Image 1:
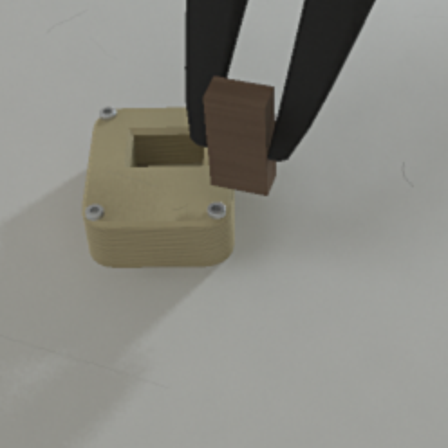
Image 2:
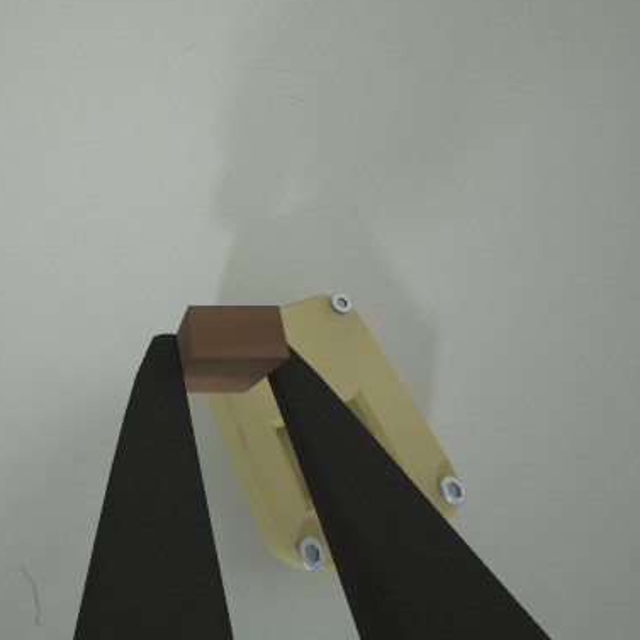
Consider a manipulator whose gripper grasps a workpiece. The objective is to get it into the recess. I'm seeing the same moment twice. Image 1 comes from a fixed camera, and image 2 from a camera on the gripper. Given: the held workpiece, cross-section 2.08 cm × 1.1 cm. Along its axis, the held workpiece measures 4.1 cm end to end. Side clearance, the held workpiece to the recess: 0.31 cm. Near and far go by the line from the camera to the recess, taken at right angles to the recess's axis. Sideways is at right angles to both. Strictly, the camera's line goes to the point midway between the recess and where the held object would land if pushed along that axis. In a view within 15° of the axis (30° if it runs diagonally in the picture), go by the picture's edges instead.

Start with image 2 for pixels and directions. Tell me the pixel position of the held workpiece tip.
[206, 371]
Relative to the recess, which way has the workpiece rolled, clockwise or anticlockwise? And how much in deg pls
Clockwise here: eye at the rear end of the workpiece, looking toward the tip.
Clockwise, 17°
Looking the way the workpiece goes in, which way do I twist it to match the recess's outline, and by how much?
Counterclockwise, 17°
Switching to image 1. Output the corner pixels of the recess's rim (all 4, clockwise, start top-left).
[133, 131], [204, 130], [203, 162], [129, 163]
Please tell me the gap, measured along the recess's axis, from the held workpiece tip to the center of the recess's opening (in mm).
9.0 mm
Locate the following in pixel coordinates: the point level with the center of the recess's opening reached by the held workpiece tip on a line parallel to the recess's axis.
[244, 197]
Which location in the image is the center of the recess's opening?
[167, 146]
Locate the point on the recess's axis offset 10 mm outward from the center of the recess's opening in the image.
[165, 127]
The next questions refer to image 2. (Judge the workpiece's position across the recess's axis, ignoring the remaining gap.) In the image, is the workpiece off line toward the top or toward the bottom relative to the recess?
Toward the top
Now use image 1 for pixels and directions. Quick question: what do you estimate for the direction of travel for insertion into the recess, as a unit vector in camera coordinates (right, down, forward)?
[0.04, 0.71, 0.70]
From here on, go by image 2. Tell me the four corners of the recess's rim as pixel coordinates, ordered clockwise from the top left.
[276, 428], [357, 396], [394, 463], [308, 500]
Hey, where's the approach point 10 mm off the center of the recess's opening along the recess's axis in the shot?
[348, 441]
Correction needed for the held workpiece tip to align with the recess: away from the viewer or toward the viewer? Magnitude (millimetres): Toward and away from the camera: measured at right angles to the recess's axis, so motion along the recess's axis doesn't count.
Away, 24.6 mm
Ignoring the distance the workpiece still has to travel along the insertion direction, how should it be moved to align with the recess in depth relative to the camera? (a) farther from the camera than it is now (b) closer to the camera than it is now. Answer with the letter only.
a
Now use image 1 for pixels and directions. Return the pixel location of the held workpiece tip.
[243, 179]
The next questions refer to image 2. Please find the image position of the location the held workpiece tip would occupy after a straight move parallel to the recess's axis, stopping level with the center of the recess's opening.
[201, 378]
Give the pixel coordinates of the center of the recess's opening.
[334, 445]
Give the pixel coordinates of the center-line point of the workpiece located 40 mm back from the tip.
[236, 332]
